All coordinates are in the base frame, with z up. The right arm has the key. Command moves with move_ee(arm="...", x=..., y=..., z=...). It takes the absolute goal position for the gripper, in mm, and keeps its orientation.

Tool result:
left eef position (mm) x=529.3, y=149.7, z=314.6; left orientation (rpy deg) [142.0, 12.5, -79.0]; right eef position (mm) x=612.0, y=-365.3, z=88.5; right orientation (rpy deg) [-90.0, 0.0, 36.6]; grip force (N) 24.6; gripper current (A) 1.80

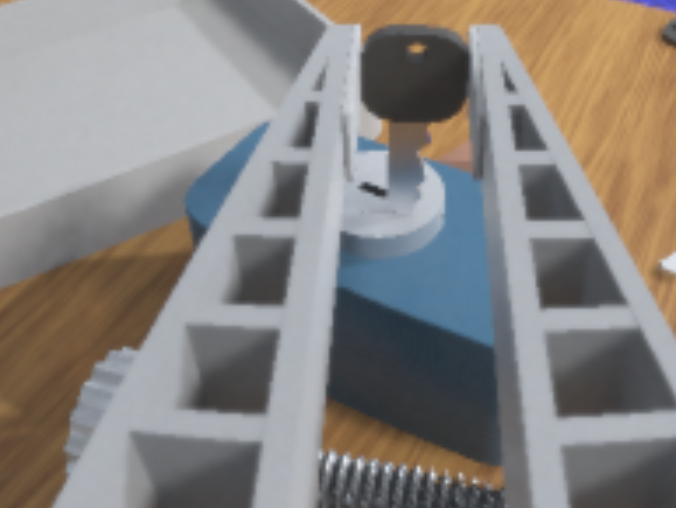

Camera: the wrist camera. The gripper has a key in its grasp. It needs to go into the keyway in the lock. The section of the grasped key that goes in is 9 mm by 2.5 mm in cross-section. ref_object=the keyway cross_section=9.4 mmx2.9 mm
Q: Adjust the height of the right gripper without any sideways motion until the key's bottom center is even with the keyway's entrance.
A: move_ee(arm="right", x=612.0, y=-365.3, z=88.3)
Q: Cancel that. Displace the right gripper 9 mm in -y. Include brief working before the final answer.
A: Now at x=612.0, y=-365.3, z=88.5
Move by x=0.0, y=-9.0, z=0.0
x: 612.0 + 0.0 = 612.0
y: -365.3 - 9.0 = -374.3
z: 88.5 + 0.0 = 88.5
Final answer: move_ee(arm="right", x=612.0, y=-374.3, z=88.5)
